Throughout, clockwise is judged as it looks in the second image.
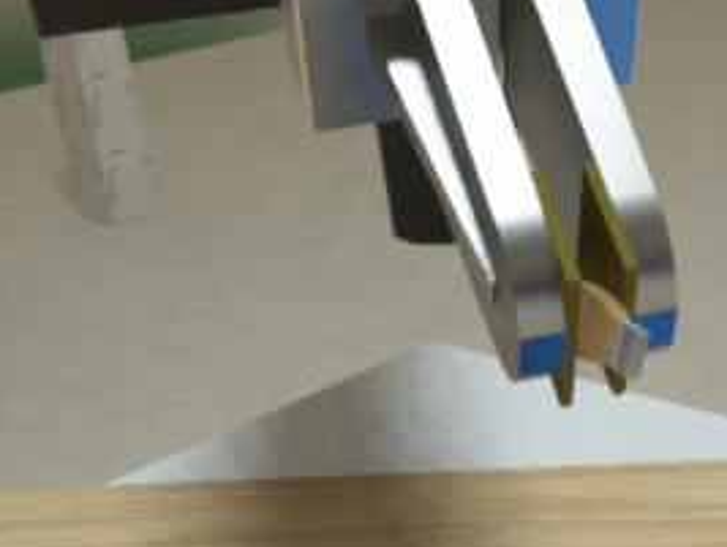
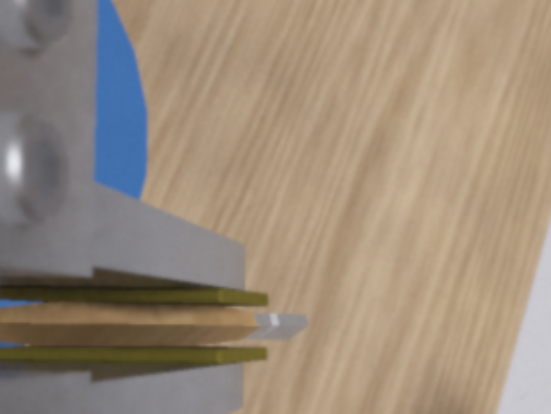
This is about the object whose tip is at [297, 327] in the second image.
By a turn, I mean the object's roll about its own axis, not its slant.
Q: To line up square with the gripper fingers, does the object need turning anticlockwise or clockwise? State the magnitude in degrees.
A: 22.3° clockwise
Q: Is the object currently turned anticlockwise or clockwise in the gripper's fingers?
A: Anticlockwise
